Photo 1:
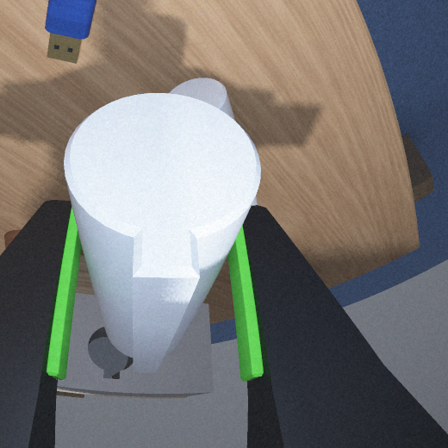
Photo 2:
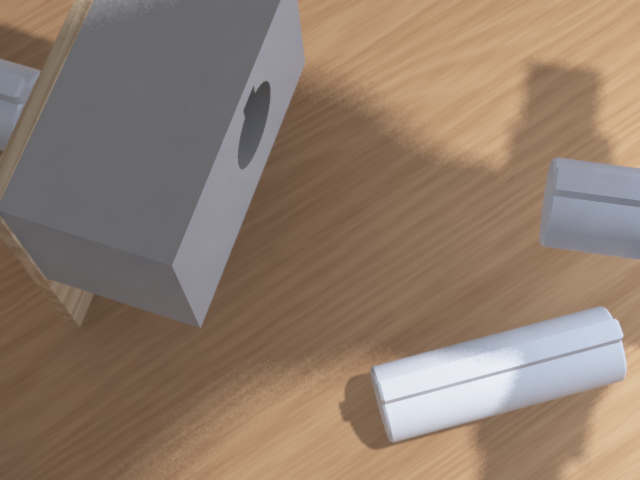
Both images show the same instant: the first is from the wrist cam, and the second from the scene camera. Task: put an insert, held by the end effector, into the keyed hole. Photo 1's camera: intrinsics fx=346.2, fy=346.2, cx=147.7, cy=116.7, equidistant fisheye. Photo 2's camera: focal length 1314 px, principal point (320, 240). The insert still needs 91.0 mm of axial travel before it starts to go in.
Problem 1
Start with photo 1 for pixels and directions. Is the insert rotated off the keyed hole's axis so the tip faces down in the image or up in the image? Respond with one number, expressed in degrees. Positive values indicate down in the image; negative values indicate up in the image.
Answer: +1.1
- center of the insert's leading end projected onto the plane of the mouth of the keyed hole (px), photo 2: (252, 115)

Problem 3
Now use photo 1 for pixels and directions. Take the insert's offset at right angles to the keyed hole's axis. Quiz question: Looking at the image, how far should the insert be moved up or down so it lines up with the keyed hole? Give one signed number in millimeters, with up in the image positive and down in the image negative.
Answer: +6 mm

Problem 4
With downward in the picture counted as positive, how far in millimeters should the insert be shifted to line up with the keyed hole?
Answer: -6 mm
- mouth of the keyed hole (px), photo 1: (113, 348)
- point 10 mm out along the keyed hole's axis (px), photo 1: (115, 345)

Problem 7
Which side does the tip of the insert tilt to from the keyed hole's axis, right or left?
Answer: right
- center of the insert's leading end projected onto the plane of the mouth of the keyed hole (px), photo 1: (111, 358)
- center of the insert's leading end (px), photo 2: (546, 201)
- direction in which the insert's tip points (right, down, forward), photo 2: [-0.99, -0.14, 0.09]
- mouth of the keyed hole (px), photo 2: (254, 125)
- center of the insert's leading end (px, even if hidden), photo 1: (145, 322)
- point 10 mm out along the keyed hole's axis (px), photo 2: (285, 134)

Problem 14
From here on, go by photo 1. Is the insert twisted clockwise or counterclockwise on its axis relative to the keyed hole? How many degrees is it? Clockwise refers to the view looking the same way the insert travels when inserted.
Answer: 0.0 degrees
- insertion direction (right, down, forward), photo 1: [-0.21, 0.73, 0.65]

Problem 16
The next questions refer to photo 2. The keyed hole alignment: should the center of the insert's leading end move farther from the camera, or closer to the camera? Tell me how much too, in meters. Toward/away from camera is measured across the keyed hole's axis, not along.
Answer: 0.006 m farther
